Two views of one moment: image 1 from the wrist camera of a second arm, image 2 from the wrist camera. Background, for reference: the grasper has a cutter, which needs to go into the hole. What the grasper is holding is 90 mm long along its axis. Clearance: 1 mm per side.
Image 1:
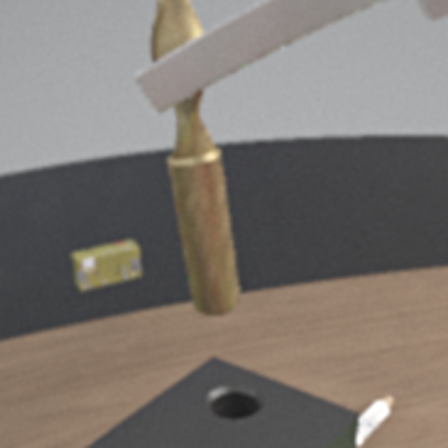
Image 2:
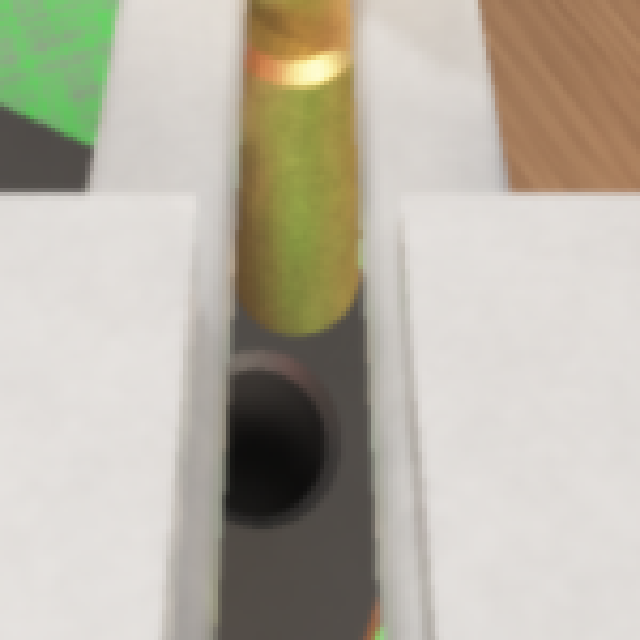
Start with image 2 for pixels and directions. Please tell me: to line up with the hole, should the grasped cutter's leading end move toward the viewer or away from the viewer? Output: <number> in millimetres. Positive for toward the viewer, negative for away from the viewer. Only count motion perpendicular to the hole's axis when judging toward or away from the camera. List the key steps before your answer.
Image 2: bottom at (295, 276), hole at (260, 437)
Image 1: bottom at (217, 306), hole at (234, 401)
Let g be the gap along the axis, d the offset away from image 2's camera, and s the offset to the right in image 2
s ≈ -0.8 mm
In image 2 it looks 12.7 mm out along the axis: 0.32 g + 0.95 d + 0.01 s = 12.7
In image 1 it looks 23.5 mm out along the axis: 0.82 g + 0.3 d + 0.49 s = 23.5
Solving: g = 27.7 mm, d = 4.1 mm
So: 4.1
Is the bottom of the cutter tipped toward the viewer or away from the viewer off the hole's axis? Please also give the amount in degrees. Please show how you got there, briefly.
If it were straight, the cutter would be seen about 23° from end-on
It's seen about 27° from end-on
Its upper end leans 27 - 23 = 4° away from the viewer, so its bottom points toward the viewer
So: toward, 4°
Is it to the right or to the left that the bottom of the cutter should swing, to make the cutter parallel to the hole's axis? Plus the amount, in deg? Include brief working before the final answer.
Bottom at (295, 276)
30 mm back along its center line: (295, 85)
If it were straight, that would be at (339, 118)
The difference has a component of 51.2 px to the left
At about 13.06 px/mm, that's 51.2 / 13.06 = 3.9 mm
Its upper end leans asin(3.9 / 30) = 7° that way, so its bottom points to the right
So: left, 7°
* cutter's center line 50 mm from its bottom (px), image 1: (187, 109)
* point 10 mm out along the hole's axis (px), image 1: (233, 369)
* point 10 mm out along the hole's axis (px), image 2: (270, 399)
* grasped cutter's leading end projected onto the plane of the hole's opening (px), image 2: (264, 391)
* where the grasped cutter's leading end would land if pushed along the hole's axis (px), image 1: (220, 399)
